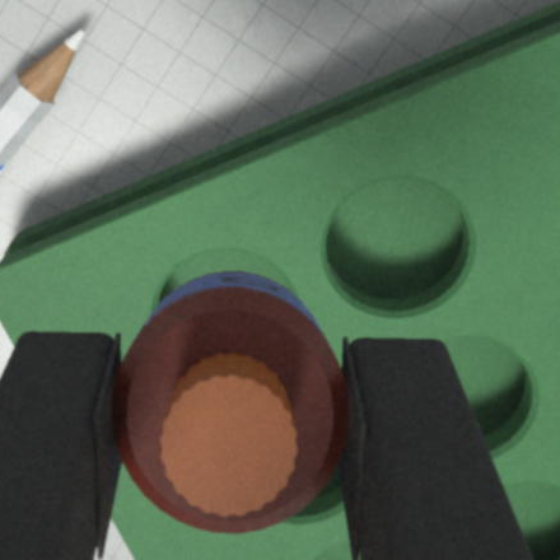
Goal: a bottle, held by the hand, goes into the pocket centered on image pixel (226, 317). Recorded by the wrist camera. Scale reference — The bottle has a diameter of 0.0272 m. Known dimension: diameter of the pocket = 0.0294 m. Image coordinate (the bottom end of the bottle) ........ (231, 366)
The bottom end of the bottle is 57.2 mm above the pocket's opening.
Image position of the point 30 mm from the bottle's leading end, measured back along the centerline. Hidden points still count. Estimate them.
(229, 420)
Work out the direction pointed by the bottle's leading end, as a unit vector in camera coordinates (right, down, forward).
[0.02, 0.09, 1.00]
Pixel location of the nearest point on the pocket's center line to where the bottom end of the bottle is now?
(218, 504)
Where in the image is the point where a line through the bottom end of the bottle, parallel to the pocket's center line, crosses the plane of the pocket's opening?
(235, 214)
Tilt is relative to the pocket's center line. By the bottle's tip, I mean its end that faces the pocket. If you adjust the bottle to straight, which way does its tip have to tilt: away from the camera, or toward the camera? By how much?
Toward the camera, 20 degrees
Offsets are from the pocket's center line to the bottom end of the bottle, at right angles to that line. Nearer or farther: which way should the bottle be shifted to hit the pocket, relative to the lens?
Farther
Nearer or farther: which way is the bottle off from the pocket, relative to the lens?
Nearer
